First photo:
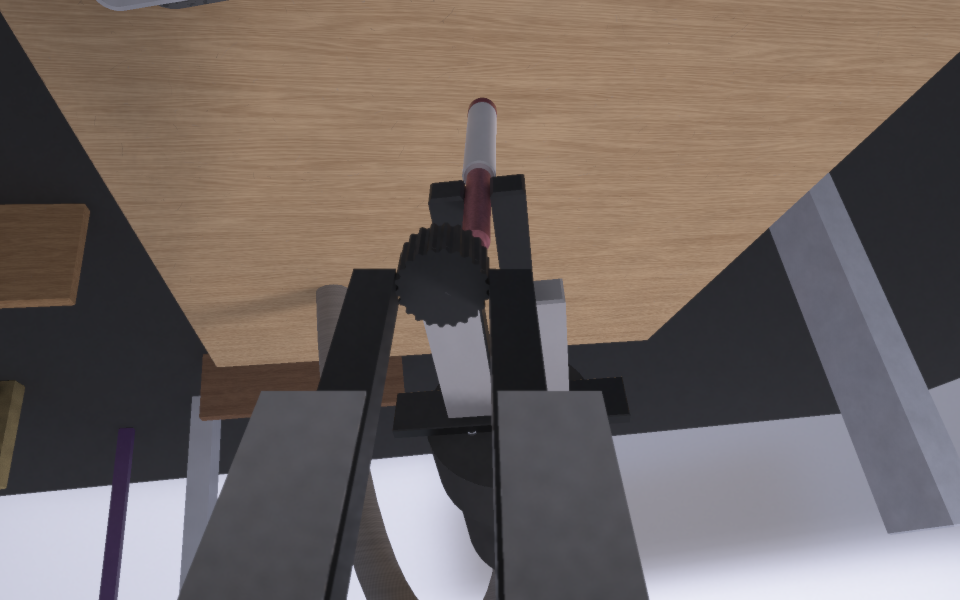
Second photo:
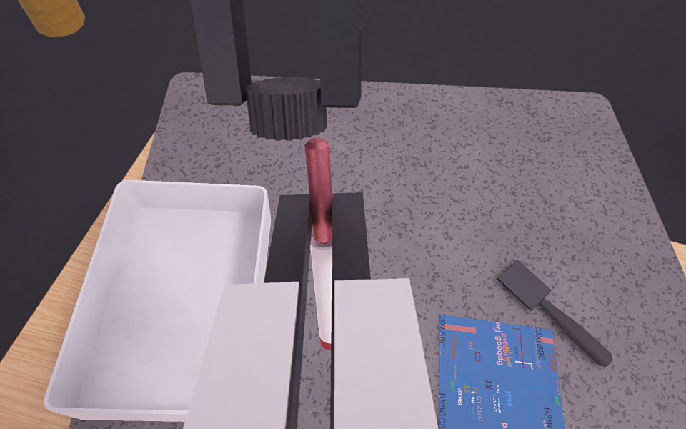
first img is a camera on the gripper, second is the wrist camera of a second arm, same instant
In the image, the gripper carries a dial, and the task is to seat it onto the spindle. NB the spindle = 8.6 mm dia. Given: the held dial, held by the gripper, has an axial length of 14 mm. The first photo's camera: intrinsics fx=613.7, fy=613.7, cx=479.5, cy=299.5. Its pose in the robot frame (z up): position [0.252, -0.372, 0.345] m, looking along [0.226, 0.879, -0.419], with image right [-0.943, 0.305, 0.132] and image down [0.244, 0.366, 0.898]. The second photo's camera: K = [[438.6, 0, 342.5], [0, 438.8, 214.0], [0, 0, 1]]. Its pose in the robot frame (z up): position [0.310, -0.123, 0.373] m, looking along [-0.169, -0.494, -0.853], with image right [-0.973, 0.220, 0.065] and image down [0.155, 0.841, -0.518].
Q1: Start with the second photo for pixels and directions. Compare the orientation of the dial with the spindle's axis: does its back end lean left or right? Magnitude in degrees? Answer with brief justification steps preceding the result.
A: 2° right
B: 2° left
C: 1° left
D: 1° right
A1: Leading end at (288, 127)
10 mm back along its center line: (286, 98)
If it were straight, that would be at (285, 98)
The difference has a component of 1.1 px right
At about 3.09 px/mm, that's 1.1 / 3.09 = 0.4 mm
Its back end leans asin(0.4 / 10) = 2° that way, so its leading end points left
Answer: A
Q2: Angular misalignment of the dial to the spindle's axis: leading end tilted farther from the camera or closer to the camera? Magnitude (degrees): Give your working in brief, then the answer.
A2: If it were straight, the dial would be seen about 70° from end-on
It's seen about 72° from end-on
Its back end leans 72 - 70 = 2° farther from the camera, so its leading end points closer to the camera
Answer: closer, 2°
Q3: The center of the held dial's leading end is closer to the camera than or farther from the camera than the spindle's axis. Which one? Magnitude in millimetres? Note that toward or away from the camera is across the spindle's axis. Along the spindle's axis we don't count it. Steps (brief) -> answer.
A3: The second photo: leading end at (288, 127), spindle at (316, 140)
The first photo: leading end at (444, 261), spindle at (475, 245)
Let g be the gap along the axis, d the offset away from the second photo's camera, and s the offset to the right in the second photo
s ≈ -8.9 mm
In the second photo it looks 4.8 mm out along the axis: 0.93 g + 0.38 d + 0.01 s = 4.8
In the first photo it looks 5.1 mm out along the axis: 0.56 g - 0.8 d - 0.22 s = 5.1
Solving: g = 5.3 mm, d = -0.2 mm
Answer: closer, 0.2 mm
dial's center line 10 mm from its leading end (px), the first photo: (443, 281)
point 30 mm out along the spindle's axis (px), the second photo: (309, 49)
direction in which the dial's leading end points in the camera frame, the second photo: [0.01, 0.87, 0.49]
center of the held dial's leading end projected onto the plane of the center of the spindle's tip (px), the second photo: (290, 142)
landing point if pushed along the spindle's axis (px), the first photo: (446, 251)
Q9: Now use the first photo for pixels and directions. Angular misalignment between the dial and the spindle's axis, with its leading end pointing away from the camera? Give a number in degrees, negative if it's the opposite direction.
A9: +3
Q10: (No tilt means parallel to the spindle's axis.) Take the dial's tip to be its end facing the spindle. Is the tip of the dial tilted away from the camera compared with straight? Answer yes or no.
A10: yes
